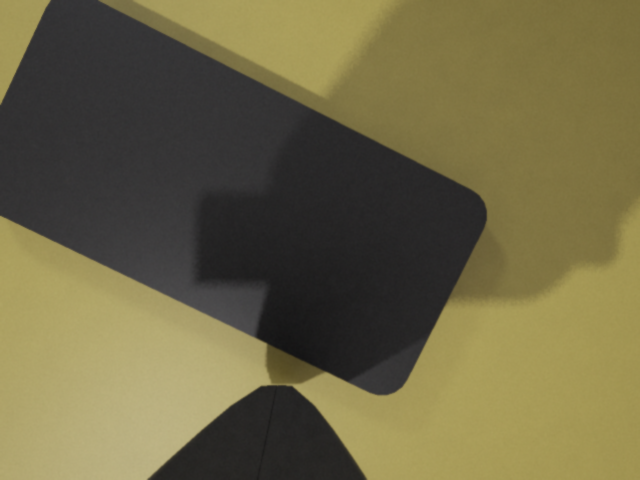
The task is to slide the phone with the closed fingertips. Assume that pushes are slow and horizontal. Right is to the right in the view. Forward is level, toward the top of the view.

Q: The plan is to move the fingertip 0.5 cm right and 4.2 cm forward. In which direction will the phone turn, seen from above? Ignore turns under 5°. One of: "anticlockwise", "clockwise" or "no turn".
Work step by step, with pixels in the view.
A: The push goes from [277, 391] to [293, 254].
In the view, it goes mostly up.
The center of mass is at [234, 200].
The push's line passes right of the center of mass.
Pushing up, right of the center of mass, turns it counterclockwise.
Answer: anticlockwise

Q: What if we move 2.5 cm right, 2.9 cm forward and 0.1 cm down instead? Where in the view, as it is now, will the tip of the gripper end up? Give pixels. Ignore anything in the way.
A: [359, 296]
